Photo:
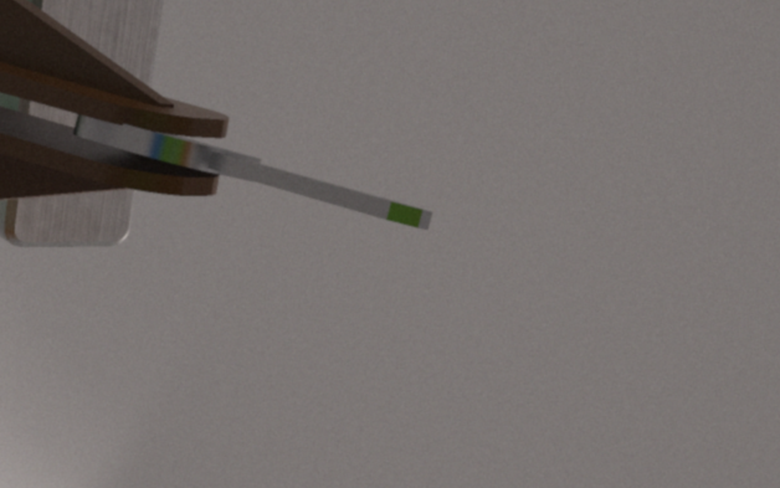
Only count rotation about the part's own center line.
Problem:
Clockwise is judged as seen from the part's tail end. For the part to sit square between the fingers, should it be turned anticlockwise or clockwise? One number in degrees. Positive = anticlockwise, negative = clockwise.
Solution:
-7.4
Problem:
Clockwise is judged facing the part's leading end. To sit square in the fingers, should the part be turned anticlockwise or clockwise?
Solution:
Anticlockwise
